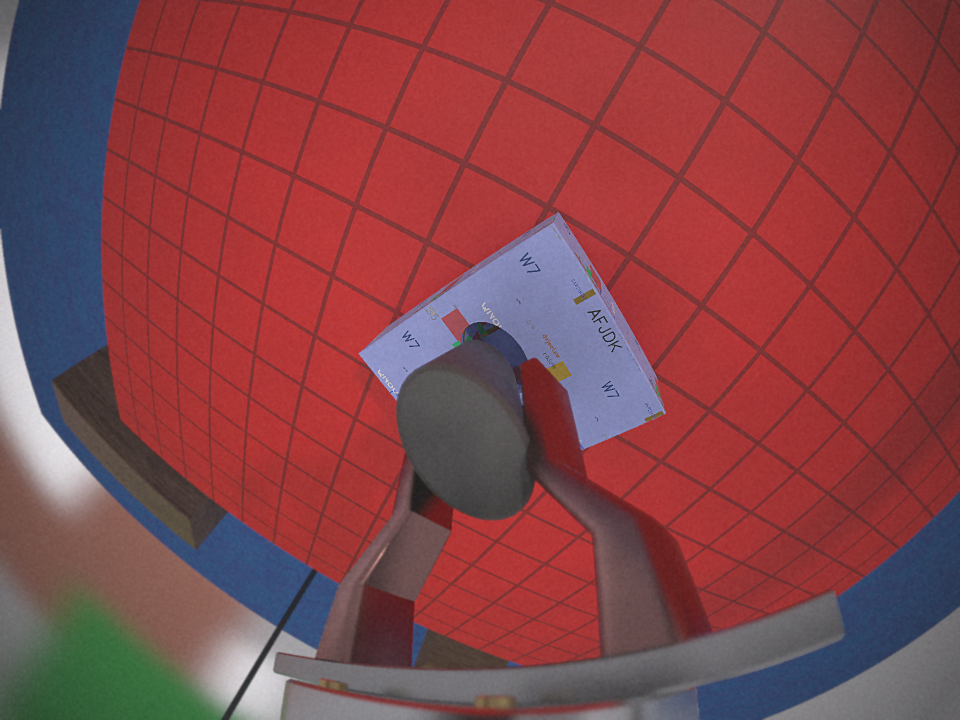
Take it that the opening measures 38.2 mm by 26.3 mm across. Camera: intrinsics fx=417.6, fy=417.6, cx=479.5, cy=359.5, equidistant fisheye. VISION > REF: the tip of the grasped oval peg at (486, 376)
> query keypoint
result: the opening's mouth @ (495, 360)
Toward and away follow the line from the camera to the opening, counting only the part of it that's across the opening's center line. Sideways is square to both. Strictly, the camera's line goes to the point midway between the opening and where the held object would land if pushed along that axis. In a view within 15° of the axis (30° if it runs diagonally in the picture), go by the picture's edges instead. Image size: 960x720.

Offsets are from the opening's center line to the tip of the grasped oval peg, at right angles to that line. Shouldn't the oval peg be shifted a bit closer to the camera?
Yes
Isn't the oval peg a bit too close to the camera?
No
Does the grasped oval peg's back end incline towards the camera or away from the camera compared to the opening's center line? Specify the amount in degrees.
25° towards
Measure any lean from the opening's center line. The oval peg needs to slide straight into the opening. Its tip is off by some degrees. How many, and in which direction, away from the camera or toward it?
25 degrees, away from the camera.
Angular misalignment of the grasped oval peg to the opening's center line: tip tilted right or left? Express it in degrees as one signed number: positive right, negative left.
-1
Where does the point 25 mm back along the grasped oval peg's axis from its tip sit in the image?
(483, 384)
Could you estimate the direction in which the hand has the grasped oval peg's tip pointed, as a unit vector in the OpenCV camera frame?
[0.05, -0.09, 0.99]
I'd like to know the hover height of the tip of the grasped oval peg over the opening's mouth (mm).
6
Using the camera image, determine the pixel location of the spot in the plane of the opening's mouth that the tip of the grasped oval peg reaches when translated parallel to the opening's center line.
(489, 369)
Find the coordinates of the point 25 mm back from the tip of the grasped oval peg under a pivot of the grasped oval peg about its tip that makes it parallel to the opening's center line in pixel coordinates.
(471, 408)
